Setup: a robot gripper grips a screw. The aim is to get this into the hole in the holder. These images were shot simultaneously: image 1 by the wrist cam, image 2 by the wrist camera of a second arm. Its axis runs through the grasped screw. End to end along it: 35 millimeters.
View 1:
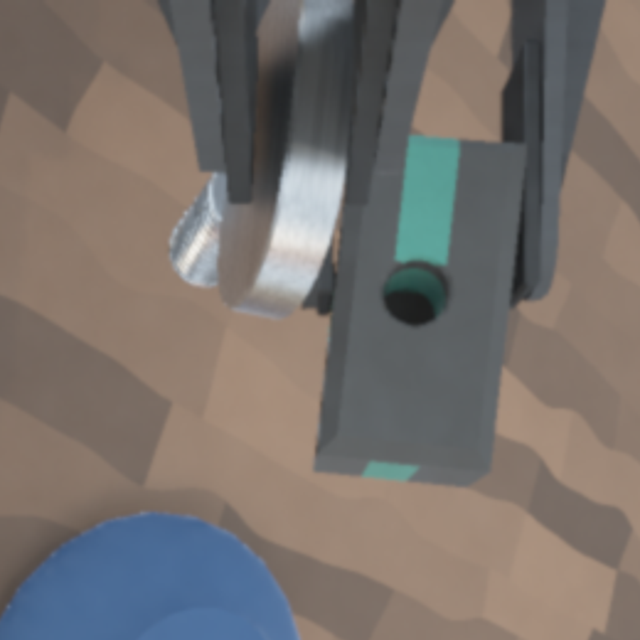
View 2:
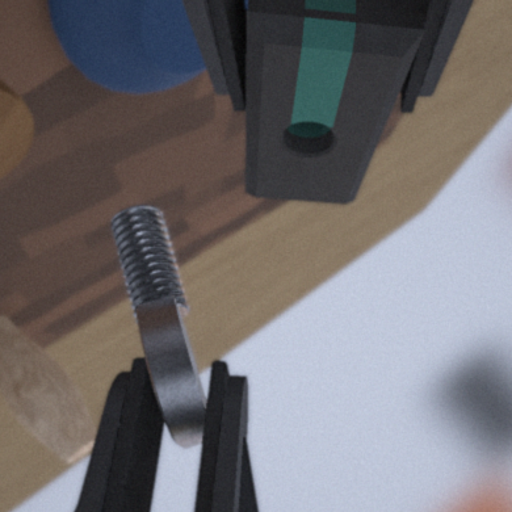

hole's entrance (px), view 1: [416, 291]
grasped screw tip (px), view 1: [202, 252]
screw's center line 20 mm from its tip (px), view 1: [260, 181]
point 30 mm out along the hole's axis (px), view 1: [460, 187]
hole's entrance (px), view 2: [308, 140]
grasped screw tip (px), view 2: [136, 218]
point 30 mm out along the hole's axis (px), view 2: [302, 322]
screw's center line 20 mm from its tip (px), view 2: [169, 340]
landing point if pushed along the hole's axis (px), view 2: [148, 137]
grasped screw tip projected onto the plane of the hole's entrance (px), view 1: [211, 294]

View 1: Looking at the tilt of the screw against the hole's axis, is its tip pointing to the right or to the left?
left

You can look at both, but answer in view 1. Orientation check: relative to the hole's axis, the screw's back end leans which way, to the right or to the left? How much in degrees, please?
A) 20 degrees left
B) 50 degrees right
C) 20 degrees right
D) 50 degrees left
C

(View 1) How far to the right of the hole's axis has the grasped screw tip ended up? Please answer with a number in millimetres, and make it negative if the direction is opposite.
-25

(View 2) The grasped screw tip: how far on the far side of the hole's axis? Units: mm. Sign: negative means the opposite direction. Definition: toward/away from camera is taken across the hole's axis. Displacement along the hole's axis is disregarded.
5
